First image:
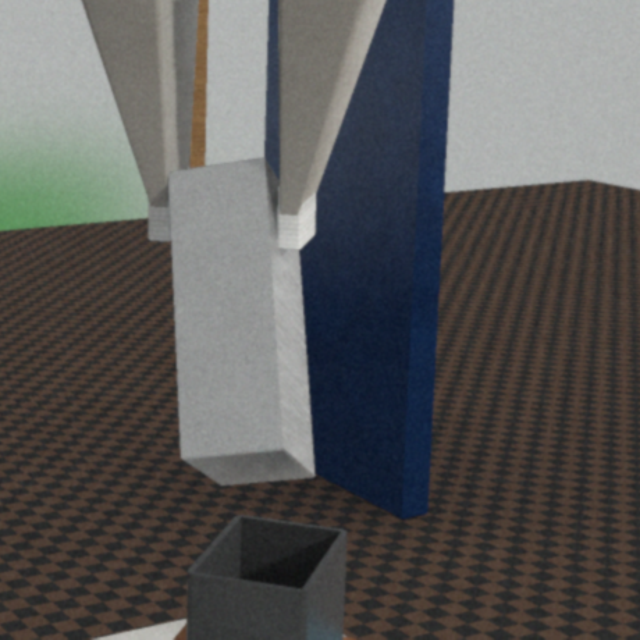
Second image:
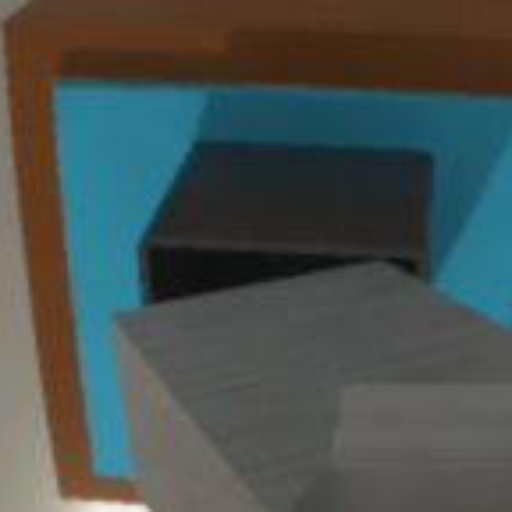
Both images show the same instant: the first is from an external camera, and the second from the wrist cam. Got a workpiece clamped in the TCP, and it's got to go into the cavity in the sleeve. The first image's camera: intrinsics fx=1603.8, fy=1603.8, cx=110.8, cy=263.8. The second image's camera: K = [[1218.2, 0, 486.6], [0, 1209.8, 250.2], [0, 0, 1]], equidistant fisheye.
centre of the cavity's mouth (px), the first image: (270, 551)
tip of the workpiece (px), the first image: (250, 468)
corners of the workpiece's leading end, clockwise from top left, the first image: (183, 459), (282, 450), (313, 477), (221, 485)
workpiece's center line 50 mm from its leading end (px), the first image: (239, 285)
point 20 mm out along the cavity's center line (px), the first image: (272, 478)
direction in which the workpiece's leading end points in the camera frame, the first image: [0.03, 0.95, -0.32]
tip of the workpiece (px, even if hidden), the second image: (259, 374)
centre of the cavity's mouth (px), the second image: (281, 331)
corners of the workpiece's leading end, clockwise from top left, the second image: (111, 315), (378, 263), (392, 426), (139, 487)
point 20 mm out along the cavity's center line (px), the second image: (263, 402)
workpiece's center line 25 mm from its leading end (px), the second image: (326, 437)
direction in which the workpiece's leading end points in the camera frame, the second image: [-0.48, -0.21, 0.85]
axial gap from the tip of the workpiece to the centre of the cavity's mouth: 21.8 mm
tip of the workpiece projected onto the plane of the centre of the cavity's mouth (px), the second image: (280, 299)
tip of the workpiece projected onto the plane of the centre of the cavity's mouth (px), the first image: (248, 547)
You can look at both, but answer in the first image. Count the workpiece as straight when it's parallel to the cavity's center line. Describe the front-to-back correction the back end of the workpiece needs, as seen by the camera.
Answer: Leaning toward the camera
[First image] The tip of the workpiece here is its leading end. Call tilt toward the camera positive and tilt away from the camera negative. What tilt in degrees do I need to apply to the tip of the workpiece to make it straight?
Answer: -30°
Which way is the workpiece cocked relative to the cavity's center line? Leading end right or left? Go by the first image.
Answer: right
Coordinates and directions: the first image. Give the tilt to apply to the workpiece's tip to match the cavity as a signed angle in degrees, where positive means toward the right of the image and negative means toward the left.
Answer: -5°
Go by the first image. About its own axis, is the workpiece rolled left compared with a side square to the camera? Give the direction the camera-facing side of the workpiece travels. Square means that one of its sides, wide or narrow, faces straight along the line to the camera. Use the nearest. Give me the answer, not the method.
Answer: yes
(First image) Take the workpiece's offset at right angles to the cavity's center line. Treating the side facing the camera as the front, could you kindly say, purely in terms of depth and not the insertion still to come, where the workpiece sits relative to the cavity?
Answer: Behind it
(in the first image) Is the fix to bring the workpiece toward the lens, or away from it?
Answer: Toward the lens, 1.4 mm.
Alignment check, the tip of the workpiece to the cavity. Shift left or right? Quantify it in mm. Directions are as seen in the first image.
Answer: right, 5.7 mm
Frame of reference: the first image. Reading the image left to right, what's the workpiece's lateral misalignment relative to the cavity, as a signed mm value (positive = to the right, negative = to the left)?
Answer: -5.7 mm
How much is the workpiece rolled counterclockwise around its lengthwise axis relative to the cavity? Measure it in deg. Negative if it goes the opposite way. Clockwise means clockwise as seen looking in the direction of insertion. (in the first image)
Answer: +4
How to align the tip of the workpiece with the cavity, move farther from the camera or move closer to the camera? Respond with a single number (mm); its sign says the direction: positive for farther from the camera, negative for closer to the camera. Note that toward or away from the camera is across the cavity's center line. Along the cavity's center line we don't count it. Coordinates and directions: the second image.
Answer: +5.7
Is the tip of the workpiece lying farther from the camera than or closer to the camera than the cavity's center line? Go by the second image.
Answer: closer
